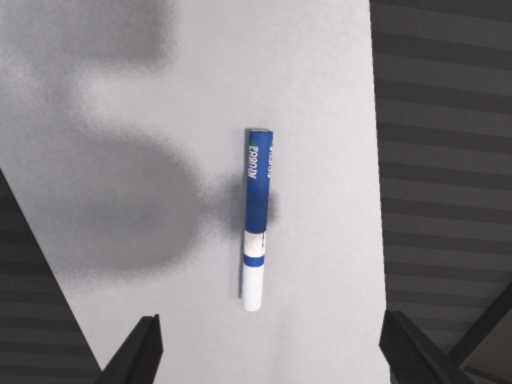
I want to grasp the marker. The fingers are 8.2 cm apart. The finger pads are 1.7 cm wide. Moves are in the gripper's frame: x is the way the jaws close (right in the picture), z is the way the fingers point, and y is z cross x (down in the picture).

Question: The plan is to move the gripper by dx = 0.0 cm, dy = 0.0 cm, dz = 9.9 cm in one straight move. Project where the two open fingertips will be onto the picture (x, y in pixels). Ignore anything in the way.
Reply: (200, 220) and (318, 219)

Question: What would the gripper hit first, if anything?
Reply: Nothing

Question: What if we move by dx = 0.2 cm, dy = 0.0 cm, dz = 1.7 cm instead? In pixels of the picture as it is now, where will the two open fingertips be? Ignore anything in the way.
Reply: (177, 300) and (368, 297)

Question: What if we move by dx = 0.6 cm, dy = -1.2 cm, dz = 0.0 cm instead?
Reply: (174, 305) and (401, 301)

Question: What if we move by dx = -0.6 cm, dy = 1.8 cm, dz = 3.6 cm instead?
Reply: (173, 304) and (334, 301)

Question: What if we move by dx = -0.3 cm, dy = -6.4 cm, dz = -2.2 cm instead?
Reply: (91, 185) and (449, 184)

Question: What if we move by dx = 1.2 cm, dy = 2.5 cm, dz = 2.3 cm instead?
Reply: (205, 335) and (376, 331)

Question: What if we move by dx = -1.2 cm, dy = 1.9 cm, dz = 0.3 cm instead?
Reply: (138, 366) and (343, 360)

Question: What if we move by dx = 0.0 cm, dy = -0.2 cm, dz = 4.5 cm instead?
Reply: (185, 261) and (343, 259)

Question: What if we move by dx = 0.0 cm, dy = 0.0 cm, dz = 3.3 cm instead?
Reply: (180, 278) and (351, 275)
